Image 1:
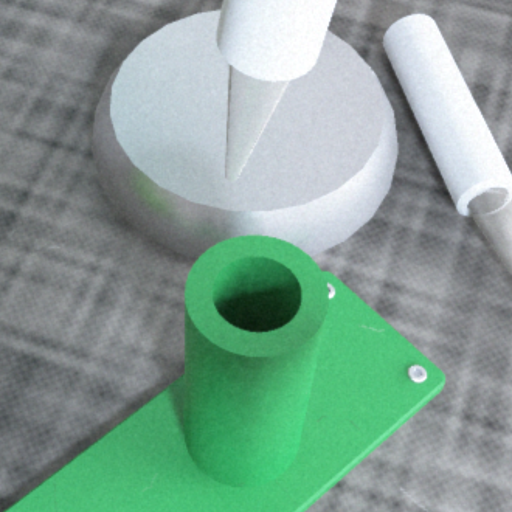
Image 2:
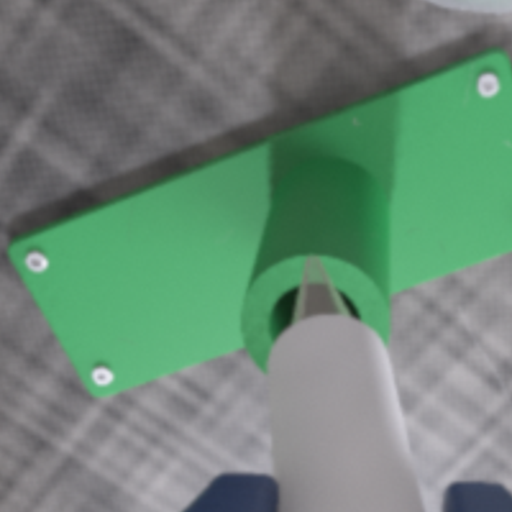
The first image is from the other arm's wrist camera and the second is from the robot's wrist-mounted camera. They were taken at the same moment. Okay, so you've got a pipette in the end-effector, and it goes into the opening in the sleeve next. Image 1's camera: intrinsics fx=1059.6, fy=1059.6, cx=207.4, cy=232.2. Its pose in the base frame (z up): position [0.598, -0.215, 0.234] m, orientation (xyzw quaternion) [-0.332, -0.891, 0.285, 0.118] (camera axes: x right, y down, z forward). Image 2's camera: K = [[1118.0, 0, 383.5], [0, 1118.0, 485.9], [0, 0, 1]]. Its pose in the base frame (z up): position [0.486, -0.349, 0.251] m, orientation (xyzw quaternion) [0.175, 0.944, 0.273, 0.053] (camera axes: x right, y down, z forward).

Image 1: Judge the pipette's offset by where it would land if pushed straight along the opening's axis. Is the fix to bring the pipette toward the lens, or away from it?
Toward the lens, 15 mm.
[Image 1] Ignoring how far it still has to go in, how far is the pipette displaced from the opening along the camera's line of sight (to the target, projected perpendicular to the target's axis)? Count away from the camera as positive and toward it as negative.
+15 mm
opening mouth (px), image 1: [257, 293]
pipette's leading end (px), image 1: [231, 176]
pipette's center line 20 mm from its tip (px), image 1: [252, 98]
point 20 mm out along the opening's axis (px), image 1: [264, 224]
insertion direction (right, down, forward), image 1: [-0.02, 0.59, 0.81]
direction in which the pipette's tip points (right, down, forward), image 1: [-0.15, 0.57, 0.81]
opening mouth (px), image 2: [315, 326]
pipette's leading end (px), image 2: [313, 262]
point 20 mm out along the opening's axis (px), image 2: [308, 381]
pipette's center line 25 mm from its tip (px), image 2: [324, 342]
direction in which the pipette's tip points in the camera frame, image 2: [-0.11, -0.58, 0.81]
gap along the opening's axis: 13 mm
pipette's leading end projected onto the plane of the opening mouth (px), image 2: [317, 233]
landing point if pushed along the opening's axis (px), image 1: [228, 221]
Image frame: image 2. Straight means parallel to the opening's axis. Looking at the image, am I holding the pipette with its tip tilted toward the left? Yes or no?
Yes
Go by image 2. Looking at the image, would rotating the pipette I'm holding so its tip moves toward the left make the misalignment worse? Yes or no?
Yes
